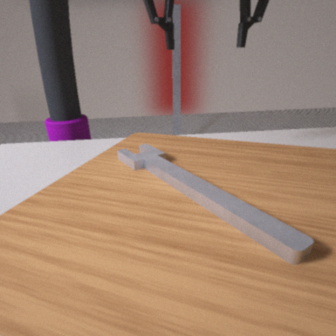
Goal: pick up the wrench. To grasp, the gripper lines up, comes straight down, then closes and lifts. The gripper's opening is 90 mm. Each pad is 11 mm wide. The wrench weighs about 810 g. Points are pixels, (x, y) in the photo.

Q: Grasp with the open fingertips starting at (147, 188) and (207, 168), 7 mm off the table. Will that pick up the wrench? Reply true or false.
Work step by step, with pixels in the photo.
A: Way in: clear.
The fingers overlap it by 7 mm from their tips.
Width at the pads: 23 mm
Once gripped, the pads press on it head-on.
Weight: about 810 g
Center of mass: (182, 180), 8 mm horizontally from the middle of where it's gripped
The pads can hold that.
Answer: true
